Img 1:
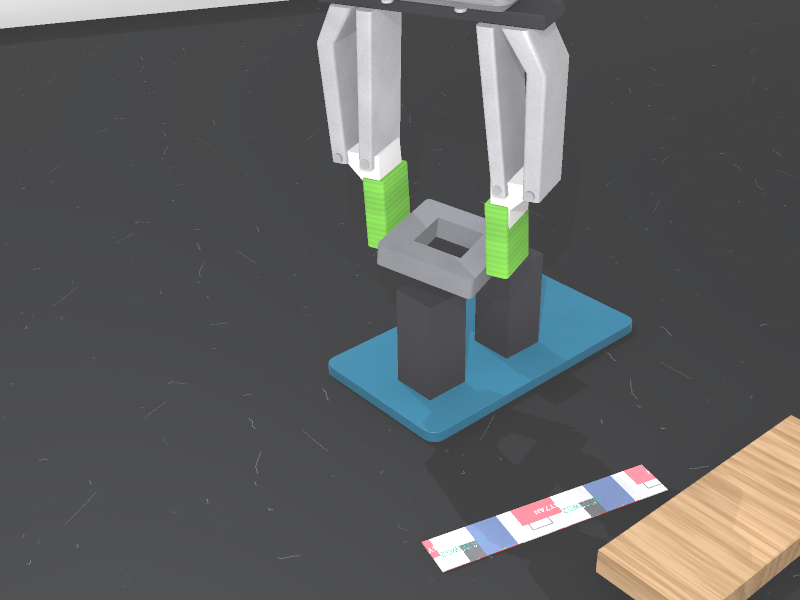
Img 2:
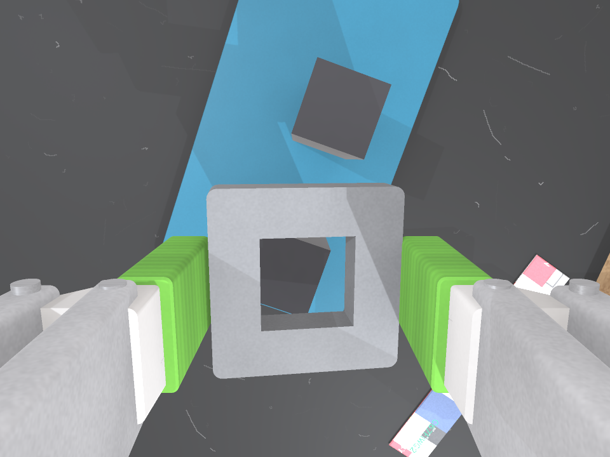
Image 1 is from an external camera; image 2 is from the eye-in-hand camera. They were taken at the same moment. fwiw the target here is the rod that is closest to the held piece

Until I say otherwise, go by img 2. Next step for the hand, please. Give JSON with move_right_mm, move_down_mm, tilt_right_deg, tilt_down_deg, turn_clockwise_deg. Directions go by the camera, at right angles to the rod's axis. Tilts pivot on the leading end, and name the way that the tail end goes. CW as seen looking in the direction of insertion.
{"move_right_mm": -5.9, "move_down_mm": 4.8, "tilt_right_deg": -7, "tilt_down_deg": -2, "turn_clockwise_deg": 19}
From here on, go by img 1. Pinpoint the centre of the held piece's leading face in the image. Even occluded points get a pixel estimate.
(446, 256)
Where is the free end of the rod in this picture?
(431, 289)
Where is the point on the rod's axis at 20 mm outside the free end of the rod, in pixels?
(431, 253)
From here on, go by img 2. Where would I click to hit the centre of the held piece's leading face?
(302, 271)
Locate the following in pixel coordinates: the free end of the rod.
(283, 273)
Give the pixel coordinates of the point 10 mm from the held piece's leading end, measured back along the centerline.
(307, 282)
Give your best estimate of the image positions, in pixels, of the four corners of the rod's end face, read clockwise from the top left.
(259, 226), (330, 250), (306, 318), (236, 295)
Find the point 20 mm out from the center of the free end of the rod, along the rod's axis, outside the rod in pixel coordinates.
(281, 290)
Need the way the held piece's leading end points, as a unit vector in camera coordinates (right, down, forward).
[-0.14, -0.19, 0.97]
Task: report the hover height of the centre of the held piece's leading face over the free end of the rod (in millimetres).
17.6 mm
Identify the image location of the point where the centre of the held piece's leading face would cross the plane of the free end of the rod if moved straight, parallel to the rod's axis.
(301, 258)
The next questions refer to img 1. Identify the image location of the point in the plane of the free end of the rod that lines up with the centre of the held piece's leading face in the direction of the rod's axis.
(446, 288)
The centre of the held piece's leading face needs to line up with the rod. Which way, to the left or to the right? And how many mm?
Left, 7.4 mm
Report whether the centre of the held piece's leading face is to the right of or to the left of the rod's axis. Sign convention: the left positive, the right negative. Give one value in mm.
-7.4
